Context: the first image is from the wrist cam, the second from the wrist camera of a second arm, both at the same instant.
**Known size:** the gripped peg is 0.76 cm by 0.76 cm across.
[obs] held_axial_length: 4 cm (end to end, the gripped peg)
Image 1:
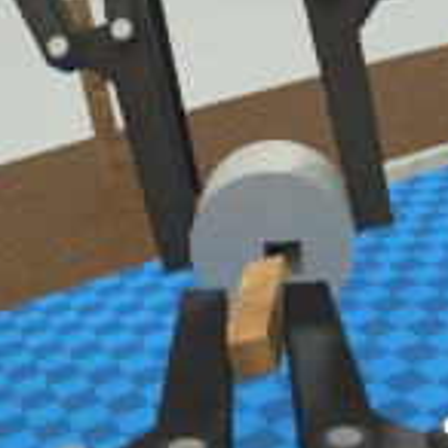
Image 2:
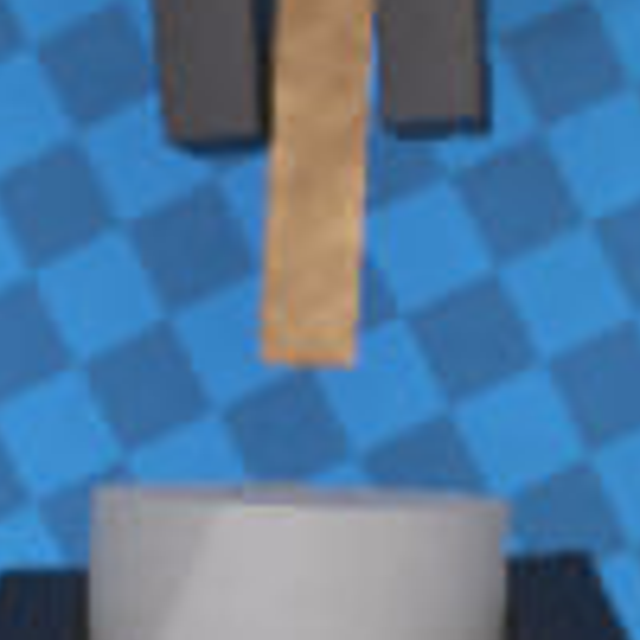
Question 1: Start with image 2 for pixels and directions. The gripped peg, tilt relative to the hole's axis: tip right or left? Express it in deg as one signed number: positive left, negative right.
1
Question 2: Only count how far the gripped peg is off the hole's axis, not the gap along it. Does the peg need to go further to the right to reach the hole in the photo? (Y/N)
N
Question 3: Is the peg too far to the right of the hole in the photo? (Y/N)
Y
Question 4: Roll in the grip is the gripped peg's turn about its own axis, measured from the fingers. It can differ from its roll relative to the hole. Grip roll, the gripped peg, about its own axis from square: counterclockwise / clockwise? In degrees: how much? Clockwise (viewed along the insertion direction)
14° counterclockwise
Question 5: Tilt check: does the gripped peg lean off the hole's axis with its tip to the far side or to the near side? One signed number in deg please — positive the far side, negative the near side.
6
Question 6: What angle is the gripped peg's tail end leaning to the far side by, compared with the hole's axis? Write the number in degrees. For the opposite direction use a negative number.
-6
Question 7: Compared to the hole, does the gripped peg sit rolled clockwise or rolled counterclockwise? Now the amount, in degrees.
14° counterclockwise
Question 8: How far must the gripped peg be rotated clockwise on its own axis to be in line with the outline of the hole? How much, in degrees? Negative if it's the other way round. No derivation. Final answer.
14
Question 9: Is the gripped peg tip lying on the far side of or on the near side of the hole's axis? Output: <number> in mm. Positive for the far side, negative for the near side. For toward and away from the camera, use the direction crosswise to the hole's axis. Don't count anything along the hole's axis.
-1.5
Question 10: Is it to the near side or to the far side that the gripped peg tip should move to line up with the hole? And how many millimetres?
1.5 mm to the far side
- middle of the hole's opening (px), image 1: (283, 258)
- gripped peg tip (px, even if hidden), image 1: (270, 275)
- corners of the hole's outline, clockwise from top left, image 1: (263, 242), (301, 241), (302, 274), (265, 275)
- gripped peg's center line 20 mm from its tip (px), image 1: (261, 312)
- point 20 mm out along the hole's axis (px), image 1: (279, 300)
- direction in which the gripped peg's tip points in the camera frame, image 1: [0.09, -0.35, 0.93]
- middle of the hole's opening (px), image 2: (278, 492)
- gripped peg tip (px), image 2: (304, 364)
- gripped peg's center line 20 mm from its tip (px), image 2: (316, 128)
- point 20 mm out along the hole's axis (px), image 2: (286, 258)
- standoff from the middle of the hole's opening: 11.0 mm
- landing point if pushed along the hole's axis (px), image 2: (300, 493)
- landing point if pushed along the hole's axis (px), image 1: (273, 253)
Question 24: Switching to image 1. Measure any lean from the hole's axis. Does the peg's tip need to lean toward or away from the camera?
It needs to lean toward the camera.
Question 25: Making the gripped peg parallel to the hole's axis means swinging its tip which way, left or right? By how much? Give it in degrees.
2° left
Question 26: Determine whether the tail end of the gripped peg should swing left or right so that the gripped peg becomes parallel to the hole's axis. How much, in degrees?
2° right
